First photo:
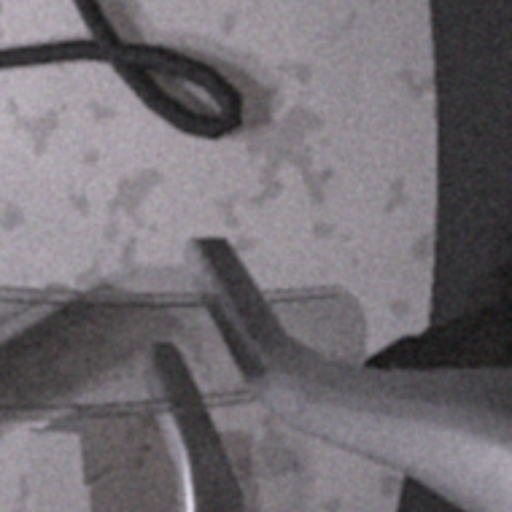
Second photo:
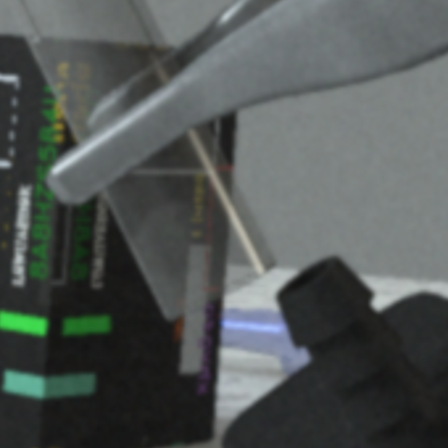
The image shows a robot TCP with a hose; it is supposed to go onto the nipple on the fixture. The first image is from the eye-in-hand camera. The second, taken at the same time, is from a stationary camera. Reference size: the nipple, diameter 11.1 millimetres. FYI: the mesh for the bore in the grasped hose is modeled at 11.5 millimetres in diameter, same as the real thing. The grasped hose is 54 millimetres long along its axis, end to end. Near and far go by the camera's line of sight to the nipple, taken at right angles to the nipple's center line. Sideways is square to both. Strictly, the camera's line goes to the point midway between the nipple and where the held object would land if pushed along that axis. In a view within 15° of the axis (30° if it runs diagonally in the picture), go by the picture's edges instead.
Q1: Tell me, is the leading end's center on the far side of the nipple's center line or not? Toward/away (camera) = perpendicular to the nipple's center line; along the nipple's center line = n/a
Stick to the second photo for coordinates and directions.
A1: Yes
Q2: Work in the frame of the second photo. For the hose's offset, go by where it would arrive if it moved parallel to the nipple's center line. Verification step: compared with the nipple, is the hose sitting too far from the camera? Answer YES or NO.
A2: YES
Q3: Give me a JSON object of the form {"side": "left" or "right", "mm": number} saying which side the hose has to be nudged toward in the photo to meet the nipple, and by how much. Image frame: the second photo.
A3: {"side": "right", "mm": 9}
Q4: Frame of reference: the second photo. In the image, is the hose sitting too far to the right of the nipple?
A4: No
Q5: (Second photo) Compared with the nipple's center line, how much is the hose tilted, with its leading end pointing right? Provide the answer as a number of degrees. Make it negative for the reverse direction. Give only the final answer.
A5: -6
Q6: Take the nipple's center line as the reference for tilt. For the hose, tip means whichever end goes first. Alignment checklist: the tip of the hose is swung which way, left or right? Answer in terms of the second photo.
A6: left
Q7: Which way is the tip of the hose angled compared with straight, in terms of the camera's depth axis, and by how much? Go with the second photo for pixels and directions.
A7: Toward the camera, 9°
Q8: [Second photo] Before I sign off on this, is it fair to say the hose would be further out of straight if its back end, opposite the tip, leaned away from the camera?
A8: Yes
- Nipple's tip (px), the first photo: [379, 385]
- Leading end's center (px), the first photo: [327, 336]
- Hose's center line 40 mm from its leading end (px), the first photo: [70, 355]
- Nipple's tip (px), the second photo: [306, 277]
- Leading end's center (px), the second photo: [222, 292]
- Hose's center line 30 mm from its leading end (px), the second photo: [106, 60]
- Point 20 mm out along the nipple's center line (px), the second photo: [212, 132]
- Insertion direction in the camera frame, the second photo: [0.53, 0.84, 0.12]
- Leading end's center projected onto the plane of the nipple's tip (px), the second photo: [236, 313]
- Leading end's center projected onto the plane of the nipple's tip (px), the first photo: [343, 332]
